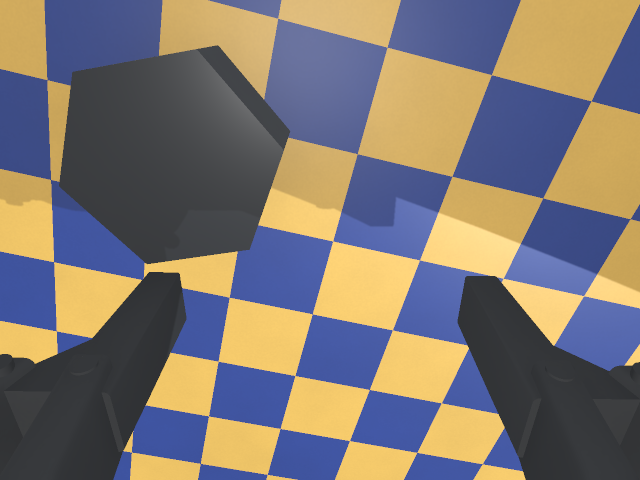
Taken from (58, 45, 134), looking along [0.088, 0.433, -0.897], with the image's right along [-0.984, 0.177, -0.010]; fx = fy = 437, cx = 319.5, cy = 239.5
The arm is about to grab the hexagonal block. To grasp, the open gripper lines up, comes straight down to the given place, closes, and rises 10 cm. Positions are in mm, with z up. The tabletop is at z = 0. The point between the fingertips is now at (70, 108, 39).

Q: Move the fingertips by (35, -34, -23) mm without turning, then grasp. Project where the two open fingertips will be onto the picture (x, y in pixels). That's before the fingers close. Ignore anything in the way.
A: (51, 169) and (308, 171)

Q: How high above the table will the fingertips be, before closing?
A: 16 mm

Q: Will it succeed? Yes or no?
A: Yes

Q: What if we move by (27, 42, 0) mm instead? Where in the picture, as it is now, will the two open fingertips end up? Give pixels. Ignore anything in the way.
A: (144, 423) and (378, 426)

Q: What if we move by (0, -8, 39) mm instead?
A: (104, 386) and (522, 392)

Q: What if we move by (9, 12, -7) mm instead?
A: (174, 321) and (425, 325)
